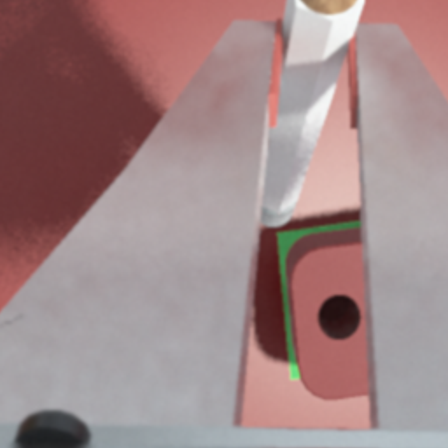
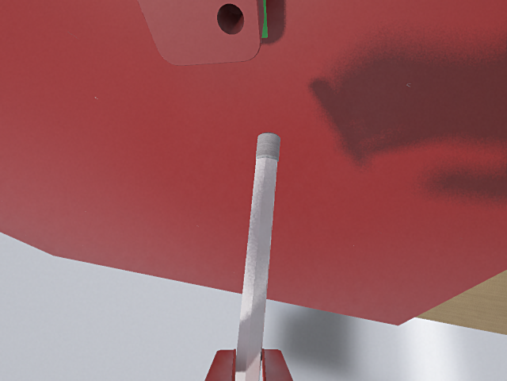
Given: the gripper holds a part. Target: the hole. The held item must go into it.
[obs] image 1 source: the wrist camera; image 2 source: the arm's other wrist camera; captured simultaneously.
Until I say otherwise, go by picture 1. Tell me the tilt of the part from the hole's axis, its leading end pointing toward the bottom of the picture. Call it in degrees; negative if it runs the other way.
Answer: 22

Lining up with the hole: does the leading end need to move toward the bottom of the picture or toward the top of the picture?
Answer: Down

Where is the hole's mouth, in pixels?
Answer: (339, 317)

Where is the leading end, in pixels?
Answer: (272, 205)

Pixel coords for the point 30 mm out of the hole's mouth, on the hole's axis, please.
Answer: (352, 345)

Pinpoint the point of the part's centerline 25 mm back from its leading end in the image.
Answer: (280, 174)

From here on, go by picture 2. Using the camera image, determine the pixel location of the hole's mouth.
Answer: (230, 19)

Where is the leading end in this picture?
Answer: (269, 136)

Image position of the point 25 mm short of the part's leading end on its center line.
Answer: (264, 186)

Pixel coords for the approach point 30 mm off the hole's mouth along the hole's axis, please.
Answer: (220, 53)

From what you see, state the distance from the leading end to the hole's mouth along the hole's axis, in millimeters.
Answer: 37

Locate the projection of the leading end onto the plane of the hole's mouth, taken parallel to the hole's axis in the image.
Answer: (271, 90)

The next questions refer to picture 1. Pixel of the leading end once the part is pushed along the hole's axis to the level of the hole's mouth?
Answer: (267, 191)

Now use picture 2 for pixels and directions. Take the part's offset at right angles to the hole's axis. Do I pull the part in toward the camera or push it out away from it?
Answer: Pull it in toward the camera, 31 mm.

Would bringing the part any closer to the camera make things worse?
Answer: No
